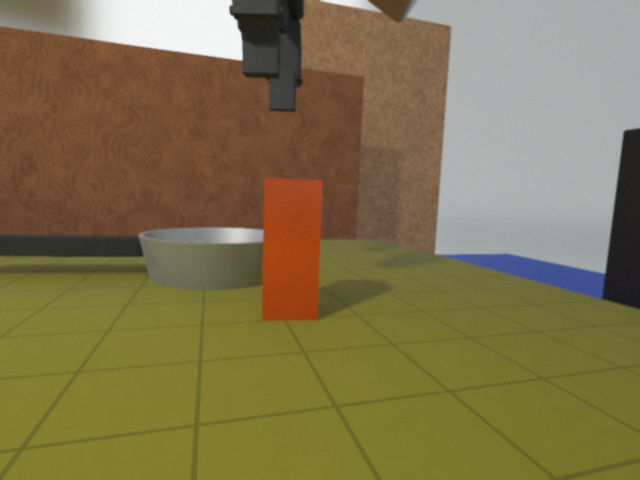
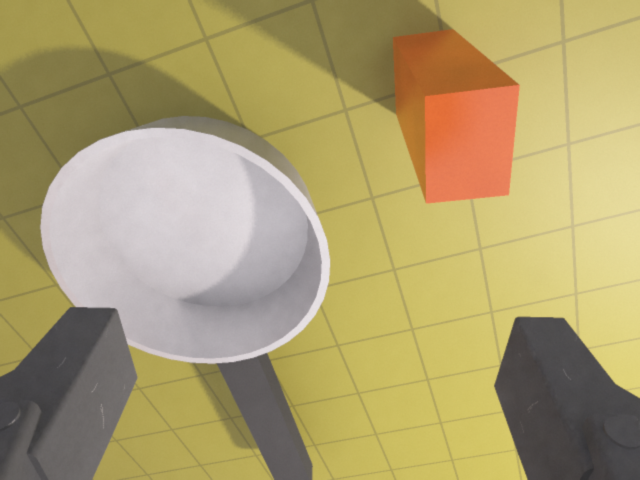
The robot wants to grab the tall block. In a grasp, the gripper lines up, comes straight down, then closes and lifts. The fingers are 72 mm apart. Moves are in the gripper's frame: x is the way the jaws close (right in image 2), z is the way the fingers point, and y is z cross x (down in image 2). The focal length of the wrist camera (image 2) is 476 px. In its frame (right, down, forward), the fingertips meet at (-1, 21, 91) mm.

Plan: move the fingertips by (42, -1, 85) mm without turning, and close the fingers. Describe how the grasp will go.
It's held firmly, and lifts cleanly.
